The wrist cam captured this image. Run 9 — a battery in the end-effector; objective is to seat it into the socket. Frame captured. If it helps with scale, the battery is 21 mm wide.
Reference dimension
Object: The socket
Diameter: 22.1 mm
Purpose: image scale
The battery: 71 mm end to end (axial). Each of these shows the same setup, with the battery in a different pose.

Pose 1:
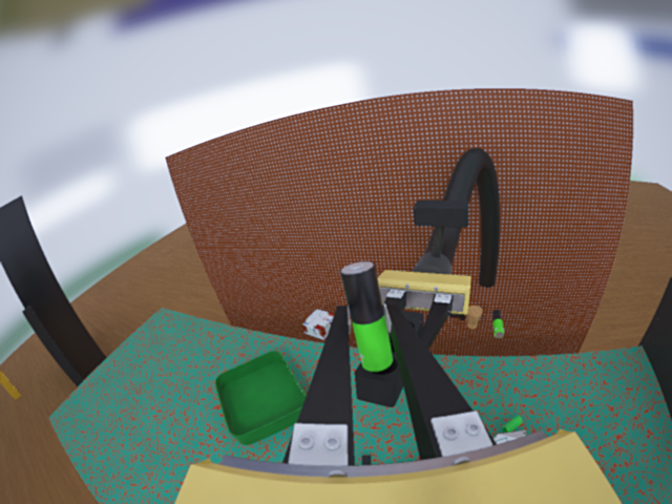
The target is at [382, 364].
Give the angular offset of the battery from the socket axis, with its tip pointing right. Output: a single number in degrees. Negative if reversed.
8
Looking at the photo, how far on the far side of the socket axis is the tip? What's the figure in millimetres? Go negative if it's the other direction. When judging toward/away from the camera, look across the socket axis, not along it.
-6.5
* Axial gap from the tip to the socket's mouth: 8.3 mm

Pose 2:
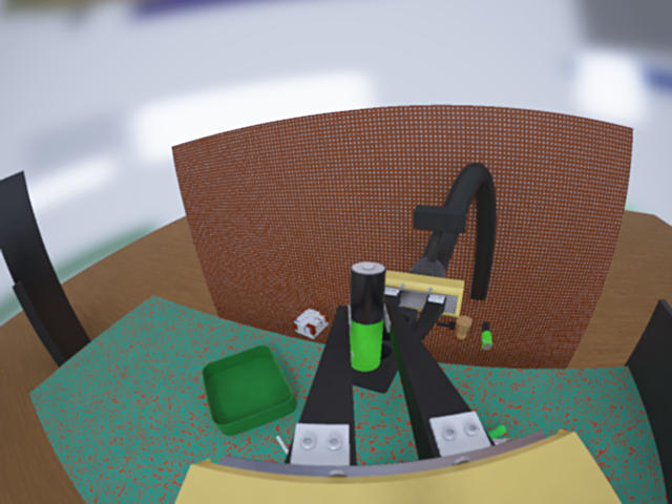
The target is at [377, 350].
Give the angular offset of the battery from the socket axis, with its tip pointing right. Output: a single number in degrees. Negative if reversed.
0
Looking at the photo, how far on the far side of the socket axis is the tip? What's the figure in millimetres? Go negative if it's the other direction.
-16.0
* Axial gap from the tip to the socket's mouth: 1.3 mm

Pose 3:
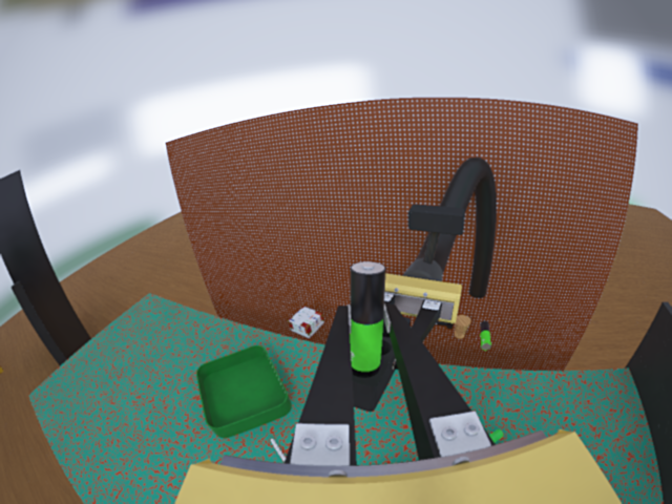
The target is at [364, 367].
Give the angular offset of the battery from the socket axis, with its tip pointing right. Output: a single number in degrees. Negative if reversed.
0
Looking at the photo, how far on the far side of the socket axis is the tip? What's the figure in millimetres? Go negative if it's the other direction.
0.2
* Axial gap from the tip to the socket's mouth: 5.0 mm

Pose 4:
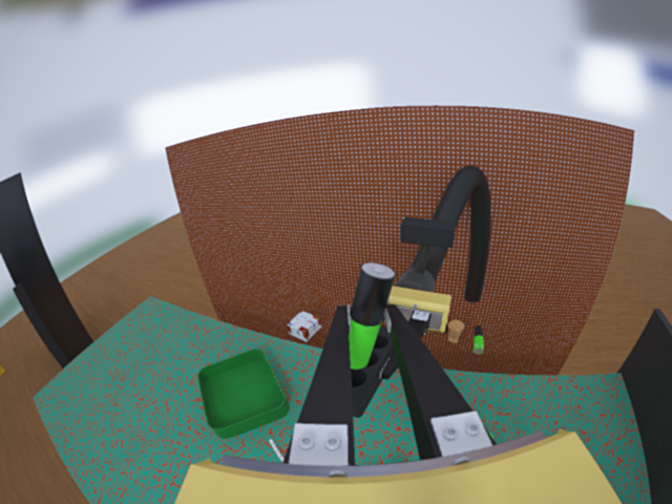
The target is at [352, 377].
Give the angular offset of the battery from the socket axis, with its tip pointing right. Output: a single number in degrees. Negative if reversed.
-11
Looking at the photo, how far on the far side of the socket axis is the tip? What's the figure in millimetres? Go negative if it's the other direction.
-6.5
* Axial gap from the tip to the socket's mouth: 24.3 mm

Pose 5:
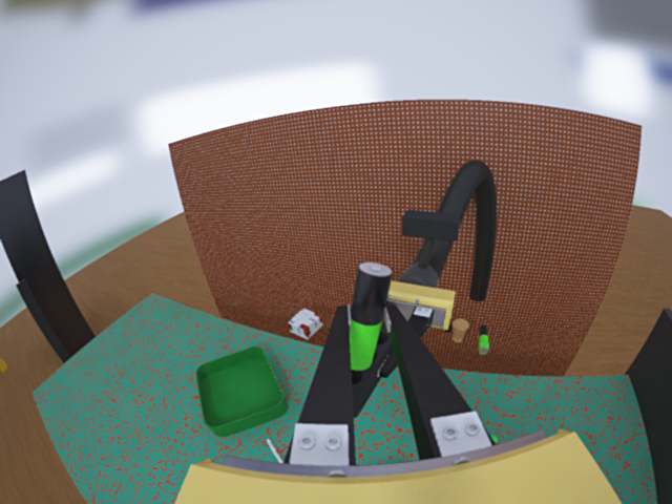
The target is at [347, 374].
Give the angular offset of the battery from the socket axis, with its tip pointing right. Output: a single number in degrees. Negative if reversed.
-8
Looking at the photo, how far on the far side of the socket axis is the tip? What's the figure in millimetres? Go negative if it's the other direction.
1.7
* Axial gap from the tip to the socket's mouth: 12.5 mm

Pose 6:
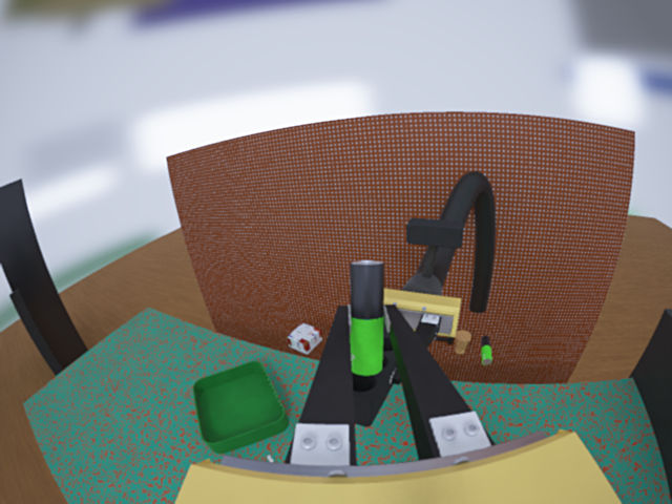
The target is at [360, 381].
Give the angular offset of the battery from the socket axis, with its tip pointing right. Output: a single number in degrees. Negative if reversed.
1
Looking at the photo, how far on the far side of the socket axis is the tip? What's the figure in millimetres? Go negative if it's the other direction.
-0.4
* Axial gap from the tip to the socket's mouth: 11.9 mm

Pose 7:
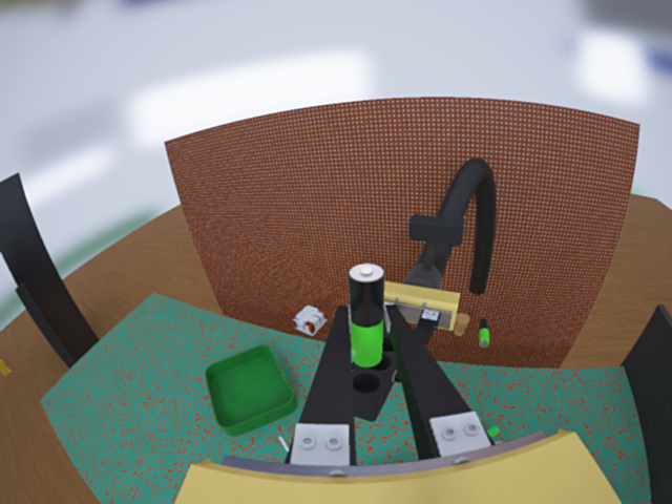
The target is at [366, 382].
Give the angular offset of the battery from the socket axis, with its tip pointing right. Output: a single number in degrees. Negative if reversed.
1
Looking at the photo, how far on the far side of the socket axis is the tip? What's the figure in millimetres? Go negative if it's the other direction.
-0.2
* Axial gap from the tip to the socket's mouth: 28.0 mm

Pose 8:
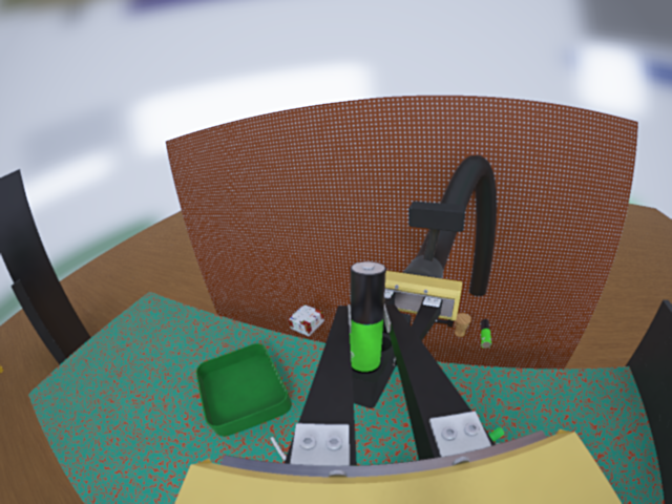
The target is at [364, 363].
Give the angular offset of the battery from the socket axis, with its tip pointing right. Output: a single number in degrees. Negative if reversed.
0
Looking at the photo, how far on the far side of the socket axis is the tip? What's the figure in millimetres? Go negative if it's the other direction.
0.0
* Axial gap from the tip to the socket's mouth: 1.6 mm
